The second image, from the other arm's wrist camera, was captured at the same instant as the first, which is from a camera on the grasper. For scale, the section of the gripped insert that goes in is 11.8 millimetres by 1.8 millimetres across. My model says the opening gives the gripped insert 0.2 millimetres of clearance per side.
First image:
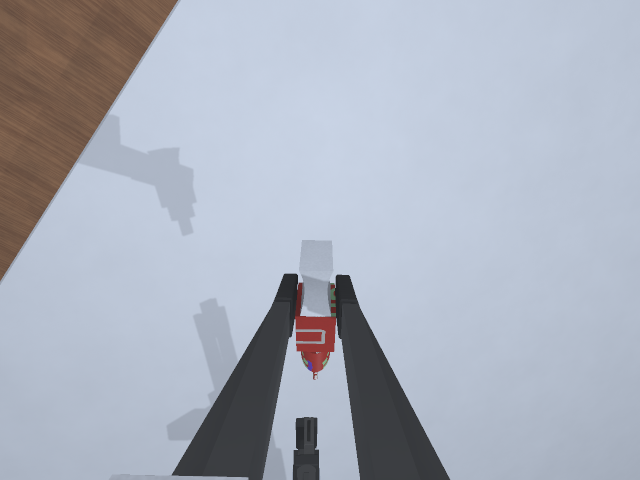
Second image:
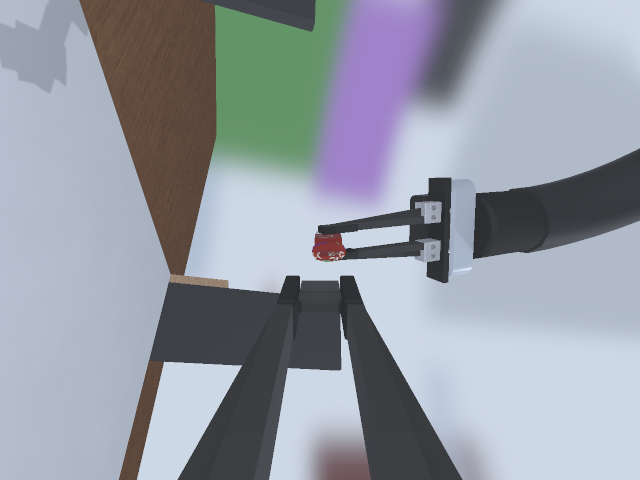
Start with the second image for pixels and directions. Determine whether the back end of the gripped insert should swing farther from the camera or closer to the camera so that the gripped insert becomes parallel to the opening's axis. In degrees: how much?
Farther, 1°
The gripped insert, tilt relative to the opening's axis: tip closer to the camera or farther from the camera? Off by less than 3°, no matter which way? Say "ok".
ok
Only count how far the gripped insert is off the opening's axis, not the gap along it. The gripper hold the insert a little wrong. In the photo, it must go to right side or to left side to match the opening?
Left side
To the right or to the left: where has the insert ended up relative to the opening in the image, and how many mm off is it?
To the right, 6 mm
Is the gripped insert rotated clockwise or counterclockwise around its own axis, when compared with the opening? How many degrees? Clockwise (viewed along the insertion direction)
Clockwise, 2°
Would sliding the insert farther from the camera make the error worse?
Yes
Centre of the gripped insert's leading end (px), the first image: (315, 369)
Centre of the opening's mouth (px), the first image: (309, 430)
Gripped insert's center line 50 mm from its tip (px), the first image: (316, 285)
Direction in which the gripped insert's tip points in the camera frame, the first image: [-0.01, 0.84, 0.54]
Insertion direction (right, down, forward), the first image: [-0.03, 0.84, 0.54]
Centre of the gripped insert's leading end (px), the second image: (329, 257)
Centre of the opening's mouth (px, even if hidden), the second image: (320, 286)
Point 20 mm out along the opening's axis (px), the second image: (320, 273)
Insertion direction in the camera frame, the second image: [0.00, 0.18, -0.98]
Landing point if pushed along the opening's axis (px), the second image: (333, 291)
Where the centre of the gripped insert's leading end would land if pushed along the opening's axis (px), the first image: (313, 440)
